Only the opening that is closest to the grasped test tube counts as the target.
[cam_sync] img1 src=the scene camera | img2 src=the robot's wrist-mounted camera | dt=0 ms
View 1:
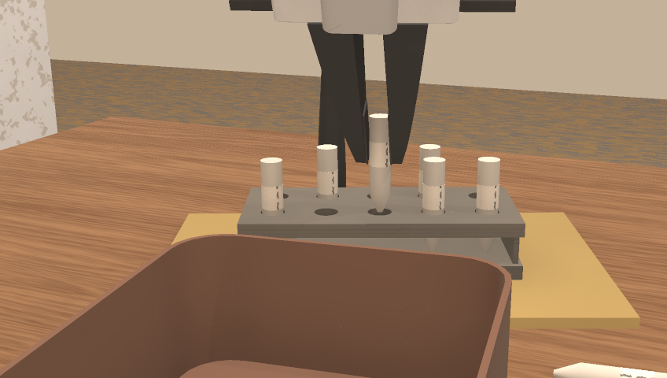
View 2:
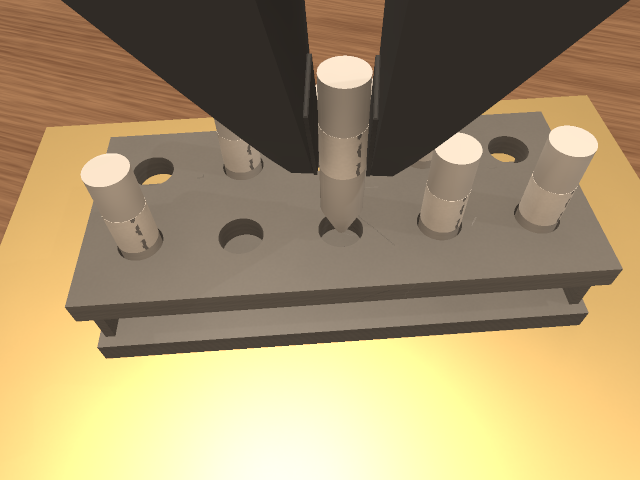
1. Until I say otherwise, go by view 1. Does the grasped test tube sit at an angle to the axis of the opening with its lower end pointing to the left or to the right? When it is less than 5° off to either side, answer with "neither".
neither
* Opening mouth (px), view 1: (379, 211)
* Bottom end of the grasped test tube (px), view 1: (379, 211)
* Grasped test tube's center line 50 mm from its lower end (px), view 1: (380, 123)
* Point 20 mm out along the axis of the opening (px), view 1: (379, 177)
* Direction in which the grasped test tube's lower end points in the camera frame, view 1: [0.01, 0.96, 0.29]
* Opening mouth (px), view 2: (340, 229)
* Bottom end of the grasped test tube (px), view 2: (341, 228)
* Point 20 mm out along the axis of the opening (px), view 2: (341, 182)
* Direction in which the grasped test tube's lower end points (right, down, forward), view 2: [0.02, 0.61, 0.79]
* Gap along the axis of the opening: 0.2 mm
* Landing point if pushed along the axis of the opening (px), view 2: (341, 229)
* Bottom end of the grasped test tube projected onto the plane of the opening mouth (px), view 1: (379, 211)
